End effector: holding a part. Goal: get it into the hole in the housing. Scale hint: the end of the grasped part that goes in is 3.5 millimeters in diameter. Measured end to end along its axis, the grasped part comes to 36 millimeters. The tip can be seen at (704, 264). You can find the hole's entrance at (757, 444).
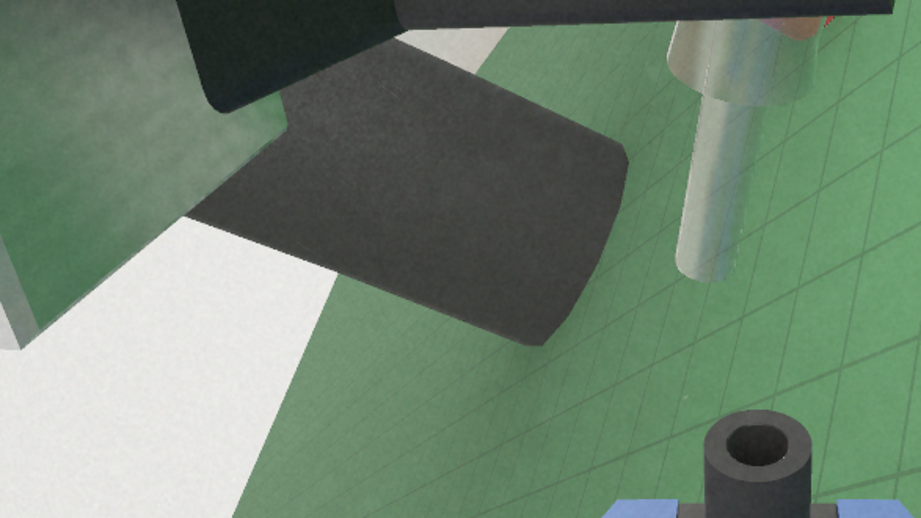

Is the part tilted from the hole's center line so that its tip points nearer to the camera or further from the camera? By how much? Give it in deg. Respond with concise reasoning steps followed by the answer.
If it were straight, the part would be seen about 58° from end-on
It's seen about 54° from end-on
Its tail end leans 58 - 54 = 4° nearer to the camera, so its tip points further from the camera
Answer: 4 degrees further

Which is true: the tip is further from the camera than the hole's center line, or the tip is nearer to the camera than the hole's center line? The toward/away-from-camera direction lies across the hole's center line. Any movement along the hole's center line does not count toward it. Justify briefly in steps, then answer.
Tip at (704, 264), hole at (757, 444)
Gap along the axis ≈ 14.5 mm
Pushed straight in, it lands at (709, 456)
Its miss has a component of 11.7 px nearer to the camera
Scale that way ≈ 10.41 px/mm
Offset = 11.7 / 10.41 = 1.1 mm
Answer: Nearer

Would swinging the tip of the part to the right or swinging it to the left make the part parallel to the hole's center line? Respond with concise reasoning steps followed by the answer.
Tip at (704, 264)
10 mm back along its center line: (732, 117)
If it were straight, that would be at (700, 108)
The difference has a component of 31.3 px to the right
At about 18.44 px/mm, that's 31.3 / 18.44 = 1.7 mm
Its tail end leans asin(1.7 / 10) = 10° that way, so its tip points to the left
Answer: Right

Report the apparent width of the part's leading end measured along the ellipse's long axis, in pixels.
60

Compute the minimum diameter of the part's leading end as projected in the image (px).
35

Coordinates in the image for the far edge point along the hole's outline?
(757, 424)

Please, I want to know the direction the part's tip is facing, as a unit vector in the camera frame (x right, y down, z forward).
[-0.17, 0.84, 0.52]
